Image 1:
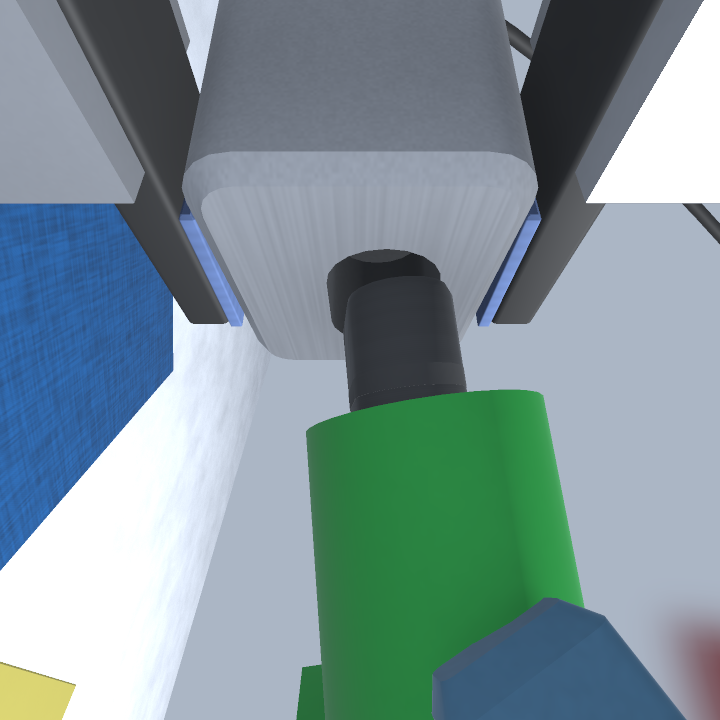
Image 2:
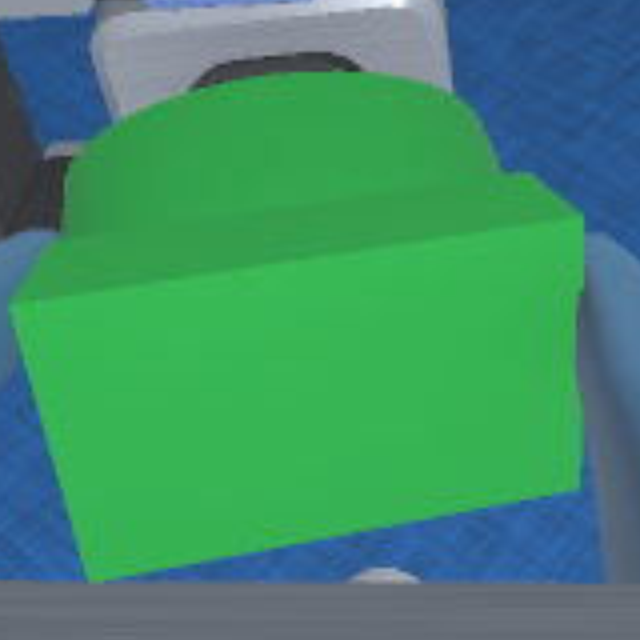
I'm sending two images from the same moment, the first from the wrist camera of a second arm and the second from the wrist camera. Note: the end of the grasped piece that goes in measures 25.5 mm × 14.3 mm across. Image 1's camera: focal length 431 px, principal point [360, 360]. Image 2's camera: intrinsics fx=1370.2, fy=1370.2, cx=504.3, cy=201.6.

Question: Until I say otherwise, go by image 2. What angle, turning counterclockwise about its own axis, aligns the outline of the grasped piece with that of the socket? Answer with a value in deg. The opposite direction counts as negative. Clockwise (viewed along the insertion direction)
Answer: 4

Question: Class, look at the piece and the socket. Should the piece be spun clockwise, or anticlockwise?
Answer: anticlockwise

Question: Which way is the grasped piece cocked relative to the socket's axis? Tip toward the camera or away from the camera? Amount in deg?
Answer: 8° away

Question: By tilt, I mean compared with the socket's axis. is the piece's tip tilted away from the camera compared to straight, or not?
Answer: yes

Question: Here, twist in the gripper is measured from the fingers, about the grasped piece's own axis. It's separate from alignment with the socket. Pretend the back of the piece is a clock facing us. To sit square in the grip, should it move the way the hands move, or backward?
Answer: It should move the way the hands move, 2°.

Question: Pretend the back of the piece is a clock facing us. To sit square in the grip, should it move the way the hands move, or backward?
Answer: It should move the way the hands move, 2°.

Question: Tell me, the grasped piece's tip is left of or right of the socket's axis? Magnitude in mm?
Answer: 2.0 mm left

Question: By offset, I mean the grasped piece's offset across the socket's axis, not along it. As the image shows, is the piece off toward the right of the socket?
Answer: No
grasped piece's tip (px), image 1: [391, 310]
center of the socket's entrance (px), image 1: [381, 303]
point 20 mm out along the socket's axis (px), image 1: [384, 431]
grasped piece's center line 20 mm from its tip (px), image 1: [407, 446]
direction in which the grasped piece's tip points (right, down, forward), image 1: [-0.10, -0.97, 0.23]
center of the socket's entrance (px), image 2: [282, 100]
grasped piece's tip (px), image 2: [268, 102]
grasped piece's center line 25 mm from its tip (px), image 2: [285, 193]
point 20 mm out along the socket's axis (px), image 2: [277, 184]
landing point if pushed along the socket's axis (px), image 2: [269, 94]
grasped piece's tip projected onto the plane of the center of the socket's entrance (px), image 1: [391, 297]

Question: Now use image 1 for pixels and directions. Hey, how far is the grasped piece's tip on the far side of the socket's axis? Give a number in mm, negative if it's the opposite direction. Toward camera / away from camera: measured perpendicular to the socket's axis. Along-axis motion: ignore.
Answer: -1.6

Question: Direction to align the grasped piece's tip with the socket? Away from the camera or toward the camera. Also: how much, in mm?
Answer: 1.6 mm away
